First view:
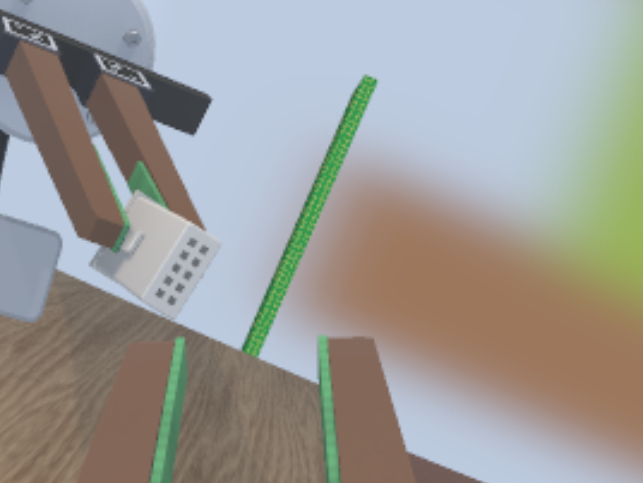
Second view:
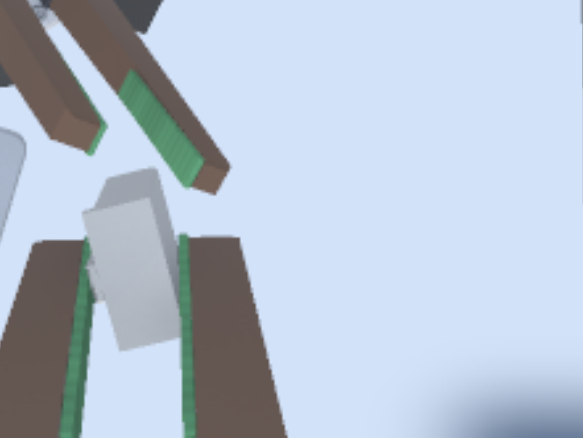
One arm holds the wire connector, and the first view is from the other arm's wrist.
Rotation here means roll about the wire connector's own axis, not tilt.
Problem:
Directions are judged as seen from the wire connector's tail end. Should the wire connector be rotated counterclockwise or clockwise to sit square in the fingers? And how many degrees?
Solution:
12.9 degrees clockwise
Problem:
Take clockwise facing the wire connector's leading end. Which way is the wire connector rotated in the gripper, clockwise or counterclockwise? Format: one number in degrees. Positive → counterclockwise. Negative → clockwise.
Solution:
-12.9
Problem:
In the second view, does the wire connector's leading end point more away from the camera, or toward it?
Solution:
Away
